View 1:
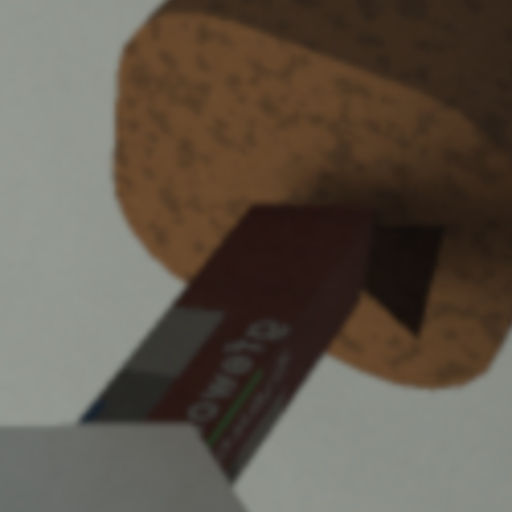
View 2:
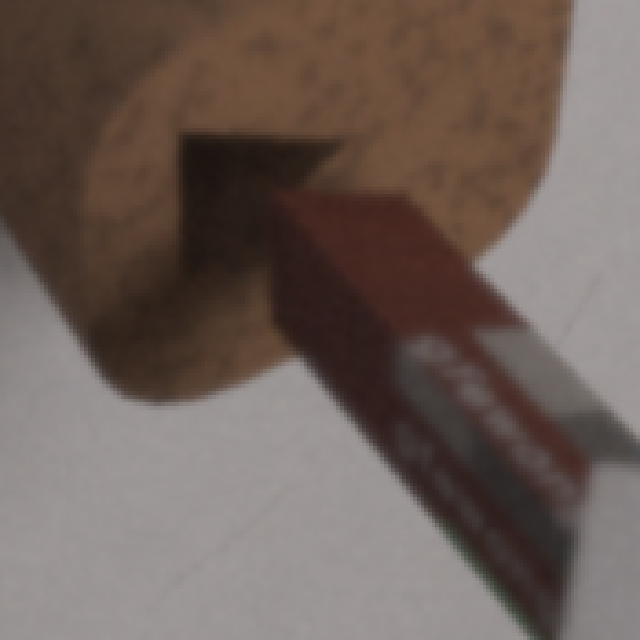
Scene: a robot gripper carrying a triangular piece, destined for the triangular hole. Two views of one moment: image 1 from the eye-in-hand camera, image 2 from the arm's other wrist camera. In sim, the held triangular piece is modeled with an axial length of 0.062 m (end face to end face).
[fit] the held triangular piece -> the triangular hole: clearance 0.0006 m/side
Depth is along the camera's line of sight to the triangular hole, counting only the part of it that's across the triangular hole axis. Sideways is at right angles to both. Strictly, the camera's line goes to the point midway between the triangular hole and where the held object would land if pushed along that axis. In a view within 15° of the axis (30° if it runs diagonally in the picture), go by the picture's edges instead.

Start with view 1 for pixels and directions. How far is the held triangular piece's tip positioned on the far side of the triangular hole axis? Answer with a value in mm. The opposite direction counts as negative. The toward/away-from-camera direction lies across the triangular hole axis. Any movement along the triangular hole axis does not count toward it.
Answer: -2
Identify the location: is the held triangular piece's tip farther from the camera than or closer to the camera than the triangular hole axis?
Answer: Closer
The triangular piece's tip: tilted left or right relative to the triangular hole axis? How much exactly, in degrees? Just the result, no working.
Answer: Right, 1 deg
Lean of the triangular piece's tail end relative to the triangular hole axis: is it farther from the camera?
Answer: Yes
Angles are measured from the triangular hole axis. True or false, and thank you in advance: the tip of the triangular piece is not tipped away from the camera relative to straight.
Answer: True
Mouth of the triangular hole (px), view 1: [383, 264]
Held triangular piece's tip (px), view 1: [328, 238]
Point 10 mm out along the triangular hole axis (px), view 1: [324, 355]
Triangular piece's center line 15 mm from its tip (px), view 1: [223, 380]
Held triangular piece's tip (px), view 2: [315, 235]
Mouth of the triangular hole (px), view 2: [237, 188]
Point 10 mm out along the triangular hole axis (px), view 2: [334, 313]
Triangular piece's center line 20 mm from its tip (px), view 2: [540, 490]
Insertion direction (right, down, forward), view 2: [-0.56, -0.53, 0.64]
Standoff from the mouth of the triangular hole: 3 mm
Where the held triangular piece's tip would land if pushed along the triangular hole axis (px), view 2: [290, 204]
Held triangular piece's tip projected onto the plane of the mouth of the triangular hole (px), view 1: [344, 215]
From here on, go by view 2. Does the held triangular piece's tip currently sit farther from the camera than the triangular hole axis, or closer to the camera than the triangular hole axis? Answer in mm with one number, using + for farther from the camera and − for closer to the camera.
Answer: 4
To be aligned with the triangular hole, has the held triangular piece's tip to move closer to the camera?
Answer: Yes
